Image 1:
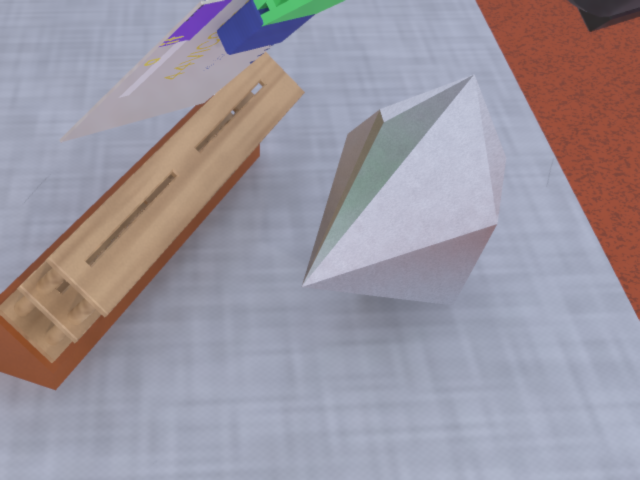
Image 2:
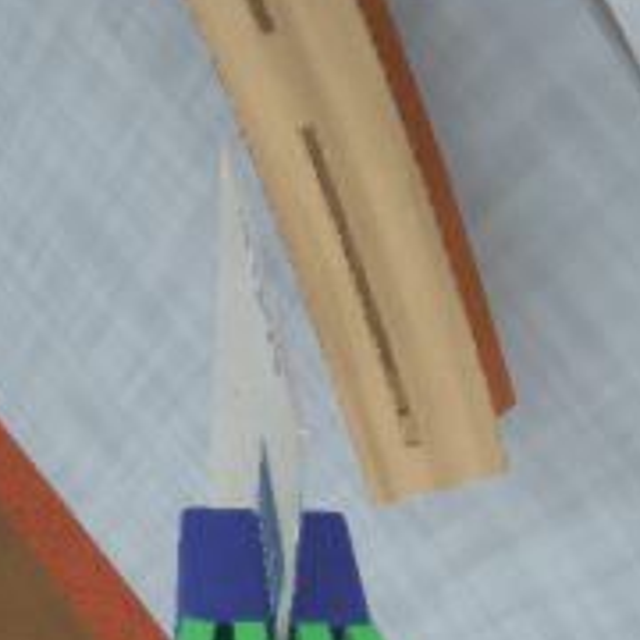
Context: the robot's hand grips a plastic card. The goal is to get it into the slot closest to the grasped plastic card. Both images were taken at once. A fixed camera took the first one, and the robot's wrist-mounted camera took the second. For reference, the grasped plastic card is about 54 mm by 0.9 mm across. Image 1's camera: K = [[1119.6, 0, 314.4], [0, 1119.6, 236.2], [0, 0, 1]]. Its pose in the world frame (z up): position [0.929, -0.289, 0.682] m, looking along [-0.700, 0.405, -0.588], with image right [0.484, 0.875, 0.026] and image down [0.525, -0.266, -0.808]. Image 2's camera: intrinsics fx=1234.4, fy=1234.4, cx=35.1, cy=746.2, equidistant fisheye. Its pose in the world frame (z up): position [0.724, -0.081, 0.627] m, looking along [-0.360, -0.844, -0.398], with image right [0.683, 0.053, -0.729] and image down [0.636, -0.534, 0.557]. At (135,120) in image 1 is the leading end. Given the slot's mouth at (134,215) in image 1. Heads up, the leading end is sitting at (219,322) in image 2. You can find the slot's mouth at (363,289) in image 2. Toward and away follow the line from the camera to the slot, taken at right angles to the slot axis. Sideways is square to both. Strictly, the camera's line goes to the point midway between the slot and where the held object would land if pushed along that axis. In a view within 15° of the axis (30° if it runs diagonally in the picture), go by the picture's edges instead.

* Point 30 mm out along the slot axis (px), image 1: (185,167)
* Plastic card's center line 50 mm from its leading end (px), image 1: (215,49)
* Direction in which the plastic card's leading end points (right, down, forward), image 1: [-0.56, 0.31, 0.77]
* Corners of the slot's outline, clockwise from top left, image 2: (300,132), (312,128), (418,441), (407,444)
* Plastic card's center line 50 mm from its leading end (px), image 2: (245,498)
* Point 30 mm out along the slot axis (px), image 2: (373,332)
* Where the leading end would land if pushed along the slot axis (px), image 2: (228,291)
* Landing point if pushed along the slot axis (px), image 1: (98,159)
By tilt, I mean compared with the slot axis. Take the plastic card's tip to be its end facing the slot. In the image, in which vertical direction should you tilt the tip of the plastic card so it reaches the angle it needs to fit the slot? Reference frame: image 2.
Down
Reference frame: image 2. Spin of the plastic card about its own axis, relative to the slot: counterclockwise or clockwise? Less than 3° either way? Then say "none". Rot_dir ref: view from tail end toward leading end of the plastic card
Clockwise
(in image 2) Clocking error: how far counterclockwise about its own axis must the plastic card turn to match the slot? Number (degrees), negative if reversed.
22
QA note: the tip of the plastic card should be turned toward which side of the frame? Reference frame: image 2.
Right
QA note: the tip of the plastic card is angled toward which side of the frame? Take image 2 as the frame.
Left
